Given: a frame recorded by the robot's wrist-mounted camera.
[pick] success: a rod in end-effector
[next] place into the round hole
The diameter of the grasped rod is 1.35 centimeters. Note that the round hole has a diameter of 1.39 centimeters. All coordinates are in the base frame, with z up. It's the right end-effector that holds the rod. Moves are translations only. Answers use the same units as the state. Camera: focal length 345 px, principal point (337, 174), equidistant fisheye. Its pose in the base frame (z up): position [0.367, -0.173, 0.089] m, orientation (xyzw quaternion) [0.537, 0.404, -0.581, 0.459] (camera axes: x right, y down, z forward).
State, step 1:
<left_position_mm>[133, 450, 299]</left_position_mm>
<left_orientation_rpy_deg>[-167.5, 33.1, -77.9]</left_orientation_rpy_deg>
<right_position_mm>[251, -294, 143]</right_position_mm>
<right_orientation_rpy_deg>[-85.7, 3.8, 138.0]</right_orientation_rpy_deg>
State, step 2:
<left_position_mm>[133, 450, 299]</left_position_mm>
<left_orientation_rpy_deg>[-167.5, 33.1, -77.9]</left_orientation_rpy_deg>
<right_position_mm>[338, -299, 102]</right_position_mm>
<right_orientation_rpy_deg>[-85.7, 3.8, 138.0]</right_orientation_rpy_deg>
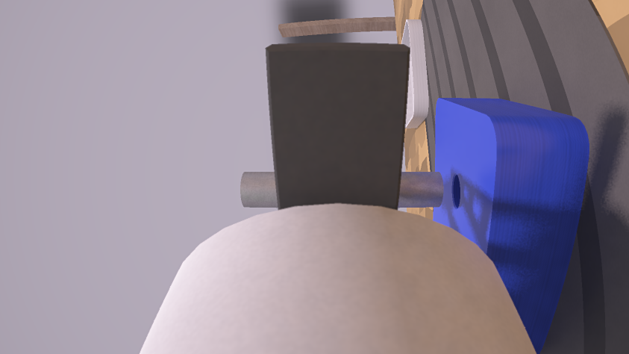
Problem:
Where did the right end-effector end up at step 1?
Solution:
[251, -294, 143]
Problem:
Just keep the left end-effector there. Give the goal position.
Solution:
[133, 450, 299]
